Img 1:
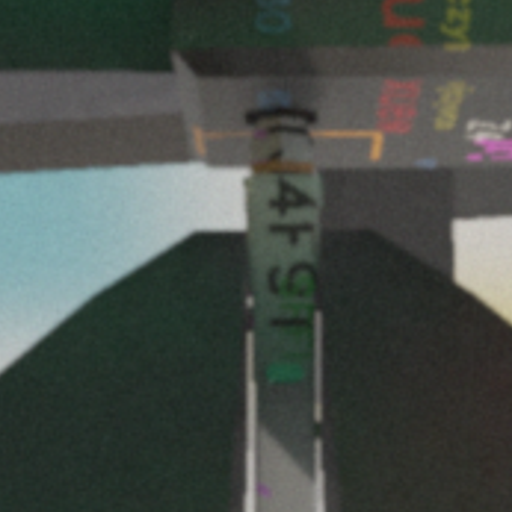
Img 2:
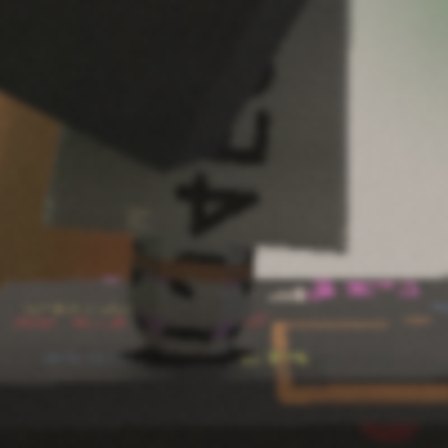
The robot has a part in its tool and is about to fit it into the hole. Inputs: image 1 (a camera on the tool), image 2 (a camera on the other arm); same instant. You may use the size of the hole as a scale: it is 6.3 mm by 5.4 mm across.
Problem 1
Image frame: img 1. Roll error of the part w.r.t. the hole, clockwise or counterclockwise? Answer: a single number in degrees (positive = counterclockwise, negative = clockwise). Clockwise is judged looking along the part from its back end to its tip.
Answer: 0
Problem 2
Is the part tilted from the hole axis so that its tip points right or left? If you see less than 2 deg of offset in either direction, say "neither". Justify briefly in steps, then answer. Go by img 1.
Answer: Tip at (281, 122)
20 mm back along its center line: (284, 390)
If it were straight, that would be at (283, 387)
The difference has a component of 0.9 px right
At about 13.81 px/mm, that's 0.9 / 13.81 = 0.1 mm
Its back end leans asin(0.1 / 20) = 0° that way
Answer: neither
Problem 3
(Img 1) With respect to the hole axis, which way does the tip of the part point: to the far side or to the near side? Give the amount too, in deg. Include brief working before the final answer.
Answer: Tip at (281, 122)
20 mm back along its center line: (284, 390)
If it were straight, that would be at (283, 387)
The difference has a component of 4.7 px to the far side
At about 2.19 px/mm, that's 4.7 / 2.19 = 2.1 mm
Its back end leans asin(2.1 / 20) = 6° that way, so its tip points to the near side
Answer: near side, 6 deg
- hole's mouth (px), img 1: (281, 118)
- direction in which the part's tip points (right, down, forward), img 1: [-0.01, -0.99, 0.12]
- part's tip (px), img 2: (185, 346)
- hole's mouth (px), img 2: (186, 354)
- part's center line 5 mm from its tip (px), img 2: (196, 234)
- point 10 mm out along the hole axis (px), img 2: (183, 126)
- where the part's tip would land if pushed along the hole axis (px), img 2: (185, 354)
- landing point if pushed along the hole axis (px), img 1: (281, 117)
